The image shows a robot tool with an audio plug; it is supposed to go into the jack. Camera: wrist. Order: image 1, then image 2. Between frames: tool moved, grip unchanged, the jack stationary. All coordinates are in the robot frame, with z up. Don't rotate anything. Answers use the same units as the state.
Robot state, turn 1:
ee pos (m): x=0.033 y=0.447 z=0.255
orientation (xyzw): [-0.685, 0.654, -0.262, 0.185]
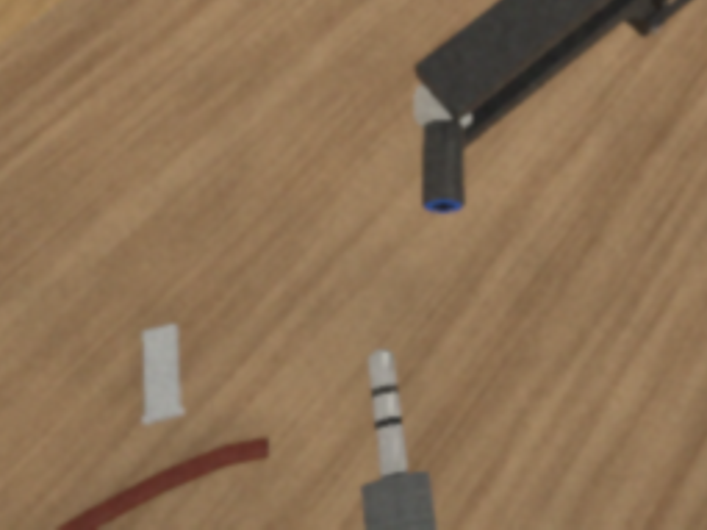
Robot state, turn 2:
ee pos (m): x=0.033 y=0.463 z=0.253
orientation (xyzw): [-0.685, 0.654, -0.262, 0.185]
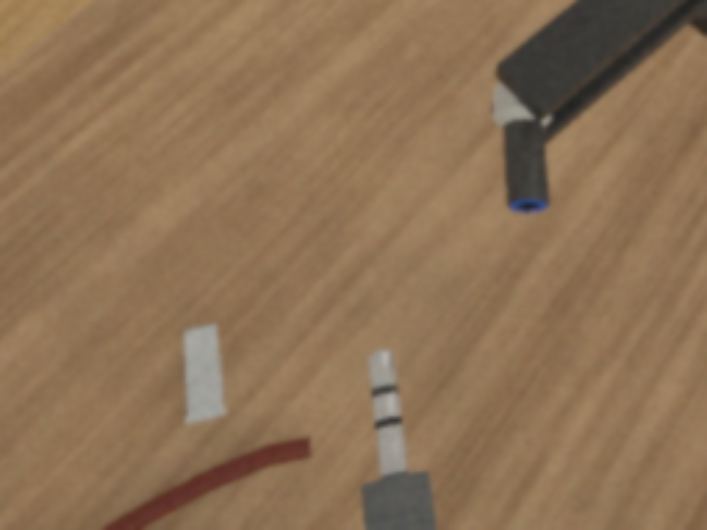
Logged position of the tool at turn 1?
x=0.033 y=0.447 z=0.255
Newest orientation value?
[-0.685, 0.654, -0.262, 0.185]
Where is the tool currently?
x=0.033 y=0.463 z=0.253
